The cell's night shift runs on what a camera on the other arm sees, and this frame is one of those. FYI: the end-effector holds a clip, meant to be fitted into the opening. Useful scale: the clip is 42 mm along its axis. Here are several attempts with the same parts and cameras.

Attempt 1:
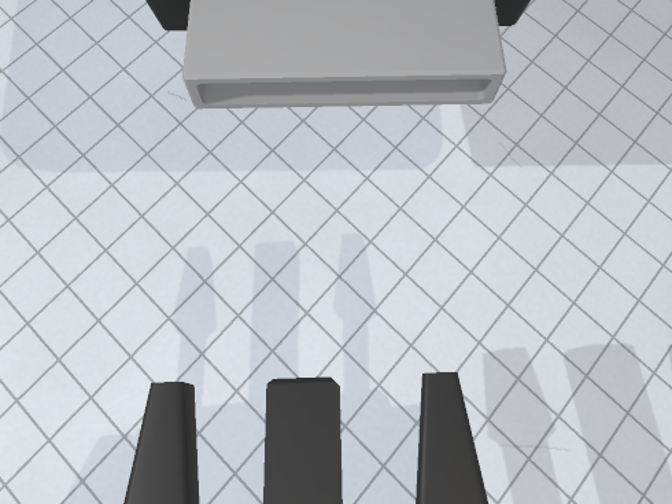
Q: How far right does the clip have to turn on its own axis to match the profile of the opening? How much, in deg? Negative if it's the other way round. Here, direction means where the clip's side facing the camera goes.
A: 6
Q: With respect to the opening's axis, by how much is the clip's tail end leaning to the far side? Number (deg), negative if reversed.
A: 0
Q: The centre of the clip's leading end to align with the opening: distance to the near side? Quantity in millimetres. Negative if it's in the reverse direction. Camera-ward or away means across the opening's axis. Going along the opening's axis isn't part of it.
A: 4.1
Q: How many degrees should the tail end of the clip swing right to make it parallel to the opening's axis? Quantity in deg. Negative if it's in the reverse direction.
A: 0
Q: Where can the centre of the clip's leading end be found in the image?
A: (304, 379)
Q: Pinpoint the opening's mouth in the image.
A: (344, 92)

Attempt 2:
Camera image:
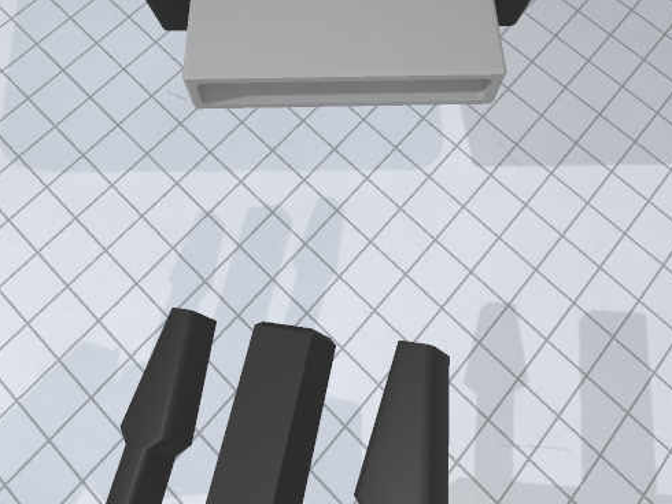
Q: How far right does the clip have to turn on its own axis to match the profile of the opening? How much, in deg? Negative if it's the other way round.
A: 29
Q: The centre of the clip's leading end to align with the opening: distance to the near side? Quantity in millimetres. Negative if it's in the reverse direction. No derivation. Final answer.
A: -0.1
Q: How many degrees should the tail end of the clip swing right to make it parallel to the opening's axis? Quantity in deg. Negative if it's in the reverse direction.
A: 14
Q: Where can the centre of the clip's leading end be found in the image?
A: (296, 329)
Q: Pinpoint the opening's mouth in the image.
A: (344, 92)

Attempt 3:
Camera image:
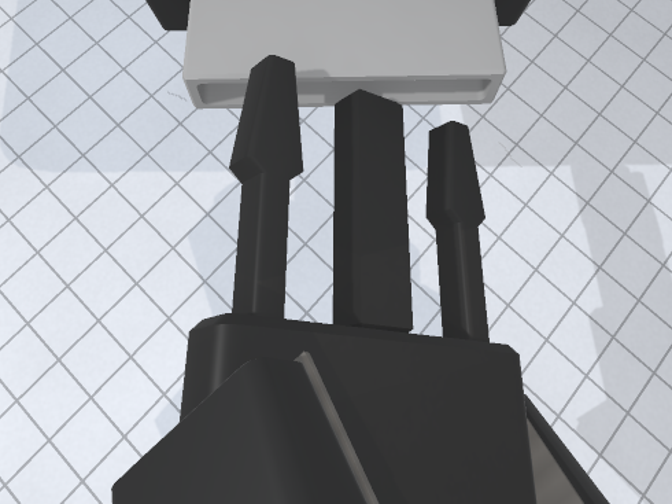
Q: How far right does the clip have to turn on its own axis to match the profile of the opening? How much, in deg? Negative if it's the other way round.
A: -36
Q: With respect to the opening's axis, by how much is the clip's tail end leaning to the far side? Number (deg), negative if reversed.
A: 1
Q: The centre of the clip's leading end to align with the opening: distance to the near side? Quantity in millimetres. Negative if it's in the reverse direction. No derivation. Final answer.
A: 1.7
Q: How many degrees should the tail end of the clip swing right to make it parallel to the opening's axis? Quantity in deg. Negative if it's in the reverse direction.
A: 2
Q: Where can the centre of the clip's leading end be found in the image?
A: (368, 101)
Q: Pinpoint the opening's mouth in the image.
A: (344, 92)

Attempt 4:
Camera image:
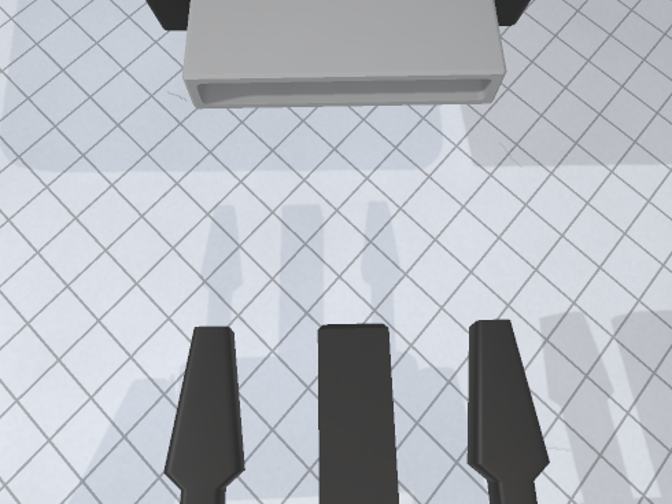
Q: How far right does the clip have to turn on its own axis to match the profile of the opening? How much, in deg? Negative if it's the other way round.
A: 0
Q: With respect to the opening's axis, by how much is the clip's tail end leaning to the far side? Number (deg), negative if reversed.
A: 0
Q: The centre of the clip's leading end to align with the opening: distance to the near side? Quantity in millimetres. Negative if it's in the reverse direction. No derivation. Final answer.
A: 0.0
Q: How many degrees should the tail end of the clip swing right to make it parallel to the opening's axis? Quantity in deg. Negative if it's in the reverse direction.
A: 0
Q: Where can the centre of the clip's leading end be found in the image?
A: (352, 327)
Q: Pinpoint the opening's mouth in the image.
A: (344, 92)

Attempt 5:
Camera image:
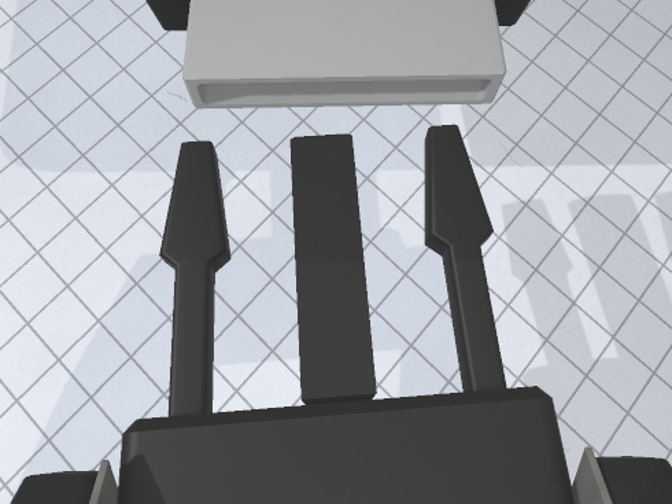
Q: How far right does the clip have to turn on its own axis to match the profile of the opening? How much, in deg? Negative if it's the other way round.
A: 0
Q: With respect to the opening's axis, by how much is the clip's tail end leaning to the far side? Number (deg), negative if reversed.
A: 0
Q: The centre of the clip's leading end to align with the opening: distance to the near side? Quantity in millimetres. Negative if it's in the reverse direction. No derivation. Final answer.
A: -1.0
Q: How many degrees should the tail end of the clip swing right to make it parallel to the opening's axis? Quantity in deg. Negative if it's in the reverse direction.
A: -3
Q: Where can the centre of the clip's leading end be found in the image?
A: (321, 142)
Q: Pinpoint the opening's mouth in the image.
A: (344, 92)

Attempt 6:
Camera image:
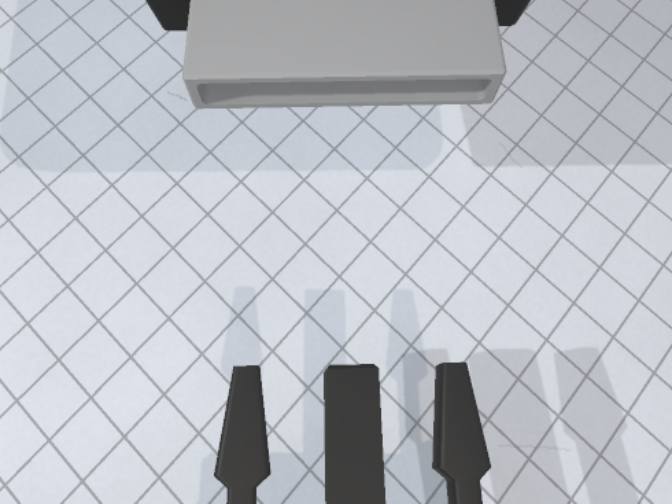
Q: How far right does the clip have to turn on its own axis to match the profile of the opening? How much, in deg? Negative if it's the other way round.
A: -5
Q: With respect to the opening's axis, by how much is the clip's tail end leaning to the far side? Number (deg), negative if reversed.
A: 0
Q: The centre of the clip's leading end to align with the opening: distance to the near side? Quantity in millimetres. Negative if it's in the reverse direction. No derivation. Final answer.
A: 24.2
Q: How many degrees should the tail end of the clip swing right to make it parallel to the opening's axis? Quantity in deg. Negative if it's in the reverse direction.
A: 0
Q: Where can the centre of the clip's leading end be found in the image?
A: (350, 365)
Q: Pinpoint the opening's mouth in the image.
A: (344, 92)

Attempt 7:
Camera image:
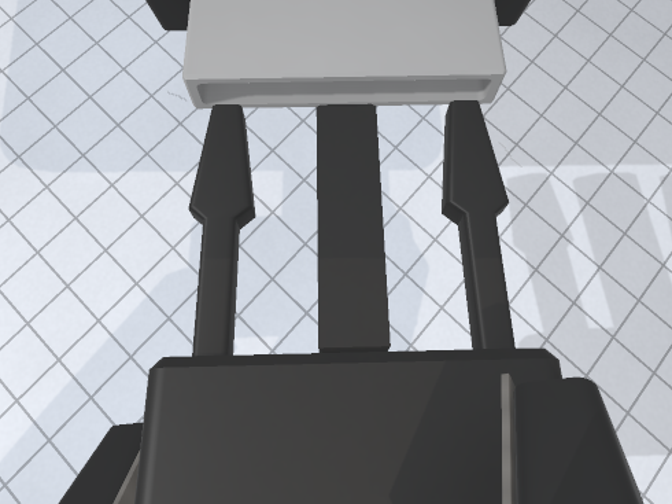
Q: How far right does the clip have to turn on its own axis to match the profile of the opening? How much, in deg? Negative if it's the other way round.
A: 0
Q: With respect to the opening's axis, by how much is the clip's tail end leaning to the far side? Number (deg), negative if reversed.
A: 0
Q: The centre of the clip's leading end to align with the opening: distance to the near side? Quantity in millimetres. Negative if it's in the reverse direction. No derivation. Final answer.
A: -0.1
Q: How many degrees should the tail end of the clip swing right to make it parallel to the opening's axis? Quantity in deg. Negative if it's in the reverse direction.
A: 0
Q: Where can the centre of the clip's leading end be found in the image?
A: (345, 111)
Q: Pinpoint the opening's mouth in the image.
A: (344, 92)

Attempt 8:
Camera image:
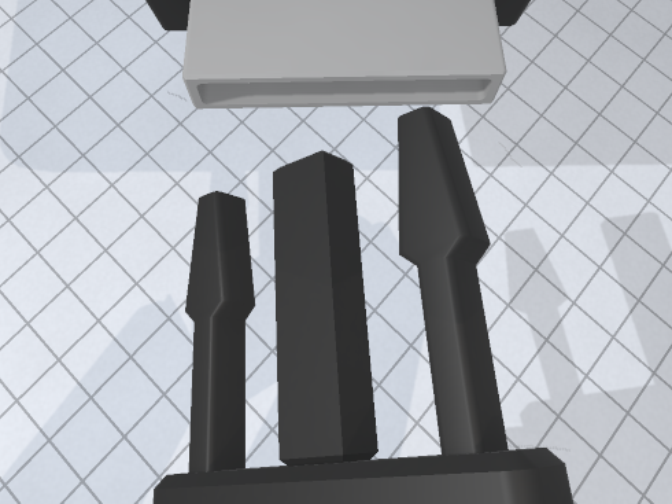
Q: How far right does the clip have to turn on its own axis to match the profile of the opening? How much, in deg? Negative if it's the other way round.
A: 39
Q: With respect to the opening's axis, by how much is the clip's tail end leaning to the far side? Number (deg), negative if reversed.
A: 0
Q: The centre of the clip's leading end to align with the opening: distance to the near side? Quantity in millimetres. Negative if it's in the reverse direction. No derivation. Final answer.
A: -5.5
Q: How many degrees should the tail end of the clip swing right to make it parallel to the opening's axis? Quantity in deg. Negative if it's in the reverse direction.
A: -3
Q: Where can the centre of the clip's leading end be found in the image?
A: (312, 163)
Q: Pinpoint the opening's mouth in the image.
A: (344, 92)
